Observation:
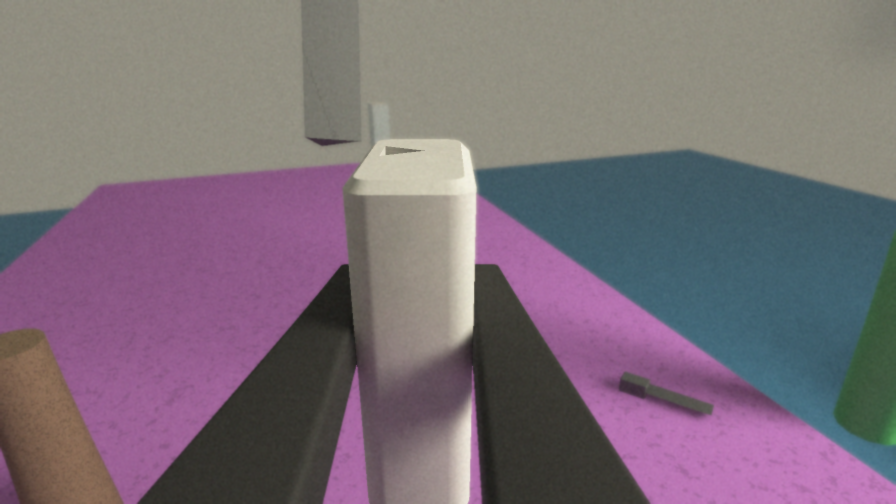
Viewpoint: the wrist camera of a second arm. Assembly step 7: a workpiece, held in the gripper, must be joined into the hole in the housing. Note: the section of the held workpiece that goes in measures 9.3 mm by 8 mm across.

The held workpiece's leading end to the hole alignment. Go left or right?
Right
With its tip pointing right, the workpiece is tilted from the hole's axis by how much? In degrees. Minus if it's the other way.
-2
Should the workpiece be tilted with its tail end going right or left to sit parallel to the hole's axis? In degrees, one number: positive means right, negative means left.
-2
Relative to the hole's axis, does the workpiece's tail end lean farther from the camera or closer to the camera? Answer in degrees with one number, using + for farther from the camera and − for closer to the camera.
19
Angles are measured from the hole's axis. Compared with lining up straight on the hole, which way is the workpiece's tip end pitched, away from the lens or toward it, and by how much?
Toward the lens, 19°
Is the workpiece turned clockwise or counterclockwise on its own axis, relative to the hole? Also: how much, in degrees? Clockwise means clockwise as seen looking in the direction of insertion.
Clockwise, 2°
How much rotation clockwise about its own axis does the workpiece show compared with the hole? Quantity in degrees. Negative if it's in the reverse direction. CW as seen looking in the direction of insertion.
2
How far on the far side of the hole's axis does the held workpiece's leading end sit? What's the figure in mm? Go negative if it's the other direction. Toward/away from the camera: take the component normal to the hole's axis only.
-13.3
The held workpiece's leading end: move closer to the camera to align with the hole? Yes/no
No
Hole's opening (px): (396,150)
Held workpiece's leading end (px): (329,141)
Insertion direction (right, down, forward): [0.00, 0.92, 0.39]
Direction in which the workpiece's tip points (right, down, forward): [0.01, 1.00, 0.06]
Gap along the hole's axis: 4.5 mm
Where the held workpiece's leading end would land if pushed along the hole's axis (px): (332,168)
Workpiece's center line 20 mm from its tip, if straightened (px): (317,7)
